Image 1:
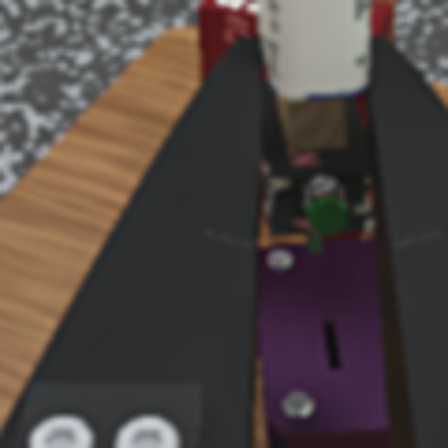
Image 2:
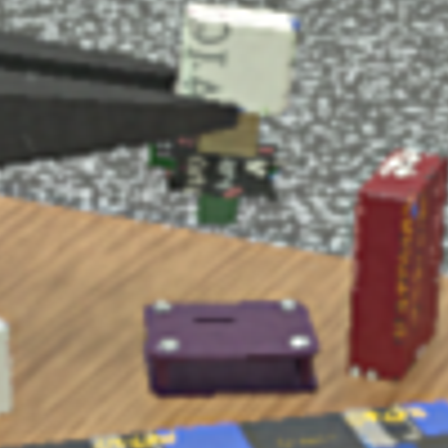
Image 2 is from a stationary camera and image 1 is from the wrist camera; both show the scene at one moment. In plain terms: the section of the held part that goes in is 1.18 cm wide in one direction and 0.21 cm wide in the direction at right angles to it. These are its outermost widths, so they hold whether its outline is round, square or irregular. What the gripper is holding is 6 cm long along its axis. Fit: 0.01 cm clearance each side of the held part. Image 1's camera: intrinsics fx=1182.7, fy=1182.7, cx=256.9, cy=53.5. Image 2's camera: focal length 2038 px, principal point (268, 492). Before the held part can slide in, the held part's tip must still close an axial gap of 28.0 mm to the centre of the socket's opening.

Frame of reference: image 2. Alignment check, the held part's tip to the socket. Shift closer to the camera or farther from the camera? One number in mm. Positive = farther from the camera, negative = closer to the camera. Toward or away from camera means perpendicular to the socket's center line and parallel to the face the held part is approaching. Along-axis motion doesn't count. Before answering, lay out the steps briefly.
Image 2: bottom at (215, 223), socket at (213, 320)
Image 1: bottom at (310, 233), socket at (331, 344)
Let g be the gap along the axis, d the offset away from image 2's camera, and s the offset to the right in image 2
s ≈ 0.0 mm
In image 2 it looks 27.3 mm out along the axis: 0.91 g + 0.41 d = 27.3
In image 1 it looks -4.3 mm across the axis (right is positive): -1.0 d - 0.04 s = -4.3
Solving: g = 28.1 mm, d = 4.3 mm
Answer: -4.3

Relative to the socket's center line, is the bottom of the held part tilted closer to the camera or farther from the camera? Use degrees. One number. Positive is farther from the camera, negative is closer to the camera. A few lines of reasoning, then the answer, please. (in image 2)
If it were straight, the held part would be seen about 69° from end-on
It's seen about 69° from end-on
Its back end leans 69 - 69 = 0°
Answer: 0
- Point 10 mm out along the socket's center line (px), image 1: (332, 306)
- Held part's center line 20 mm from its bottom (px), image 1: (310, 135)
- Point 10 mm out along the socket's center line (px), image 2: (214, 288)
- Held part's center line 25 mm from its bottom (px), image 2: (226, 139)
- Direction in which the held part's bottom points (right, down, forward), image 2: [-0.14, 0.87, 0.47]
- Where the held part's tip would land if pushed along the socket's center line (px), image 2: (213, 314)
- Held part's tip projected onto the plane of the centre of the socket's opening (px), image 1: (308, 343)

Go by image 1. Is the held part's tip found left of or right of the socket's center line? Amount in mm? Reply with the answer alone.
4.3 mm left

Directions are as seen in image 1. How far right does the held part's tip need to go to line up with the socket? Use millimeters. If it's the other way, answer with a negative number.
4.3
